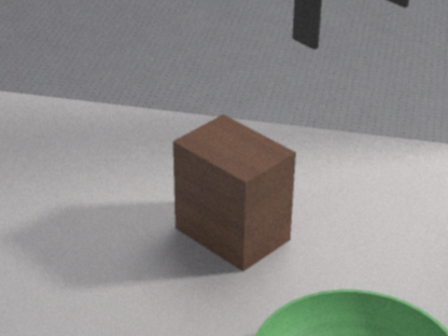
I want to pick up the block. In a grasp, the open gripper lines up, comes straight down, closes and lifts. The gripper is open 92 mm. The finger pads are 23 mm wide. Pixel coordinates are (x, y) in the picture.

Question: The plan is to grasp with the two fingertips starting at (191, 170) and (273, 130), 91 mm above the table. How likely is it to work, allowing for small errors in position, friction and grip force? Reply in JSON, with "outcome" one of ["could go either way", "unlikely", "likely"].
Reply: {"outcome": "could go either way"}
